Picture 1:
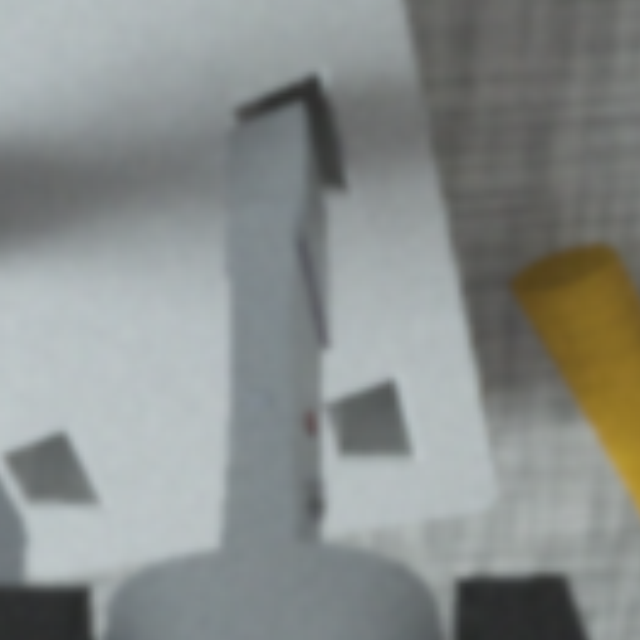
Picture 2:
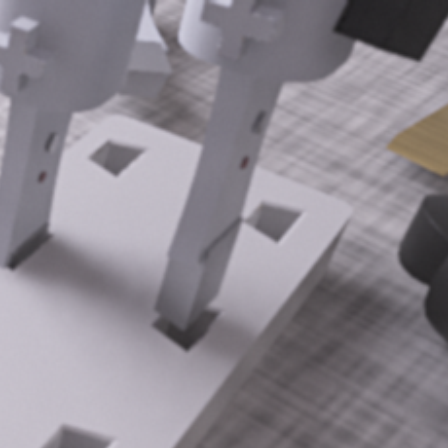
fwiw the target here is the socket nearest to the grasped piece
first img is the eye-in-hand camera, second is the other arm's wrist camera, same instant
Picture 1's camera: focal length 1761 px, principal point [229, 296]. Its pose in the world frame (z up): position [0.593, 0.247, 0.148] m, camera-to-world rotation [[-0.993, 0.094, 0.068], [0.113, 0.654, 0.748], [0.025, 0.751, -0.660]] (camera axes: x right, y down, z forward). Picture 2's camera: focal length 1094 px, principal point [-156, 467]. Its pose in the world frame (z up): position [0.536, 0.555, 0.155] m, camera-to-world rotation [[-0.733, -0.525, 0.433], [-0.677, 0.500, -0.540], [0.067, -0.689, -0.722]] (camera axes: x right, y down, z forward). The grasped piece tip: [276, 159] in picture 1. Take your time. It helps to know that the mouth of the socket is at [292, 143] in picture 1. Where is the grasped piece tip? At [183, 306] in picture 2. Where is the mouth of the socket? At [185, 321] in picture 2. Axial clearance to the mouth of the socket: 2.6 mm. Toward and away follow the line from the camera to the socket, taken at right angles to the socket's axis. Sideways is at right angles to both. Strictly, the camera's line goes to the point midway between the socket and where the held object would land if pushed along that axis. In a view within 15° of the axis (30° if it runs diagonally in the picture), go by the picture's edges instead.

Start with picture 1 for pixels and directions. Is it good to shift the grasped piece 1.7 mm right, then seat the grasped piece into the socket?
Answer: Not yet. Tilt the grasped piece's tail end 2 degrees right, pivoting on its leading end. Turn it 2 degrees counterclockwise, as seen from its tail end. Then make that move, and slide it straight in.
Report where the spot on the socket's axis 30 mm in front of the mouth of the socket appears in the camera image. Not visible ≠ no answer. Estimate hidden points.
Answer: [309, 371]
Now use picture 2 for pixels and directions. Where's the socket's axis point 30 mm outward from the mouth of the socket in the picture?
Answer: [232, 194]
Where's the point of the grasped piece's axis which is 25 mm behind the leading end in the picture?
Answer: [216, 198]
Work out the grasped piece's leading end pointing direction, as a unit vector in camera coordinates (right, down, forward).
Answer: [-0.03, 0.71, 0.71]
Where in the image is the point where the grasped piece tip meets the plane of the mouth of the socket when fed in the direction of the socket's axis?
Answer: [179, 316]
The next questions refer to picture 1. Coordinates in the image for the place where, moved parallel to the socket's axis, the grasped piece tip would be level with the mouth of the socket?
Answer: [275, 142]
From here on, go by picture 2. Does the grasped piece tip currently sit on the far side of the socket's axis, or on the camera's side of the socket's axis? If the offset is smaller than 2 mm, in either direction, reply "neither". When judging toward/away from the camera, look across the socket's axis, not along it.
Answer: neither
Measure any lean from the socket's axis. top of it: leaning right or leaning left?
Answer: left
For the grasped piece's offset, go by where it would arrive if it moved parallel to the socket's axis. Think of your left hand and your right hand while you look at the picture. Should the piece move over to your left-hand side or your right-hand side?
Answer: It should move over to the right-hand side.
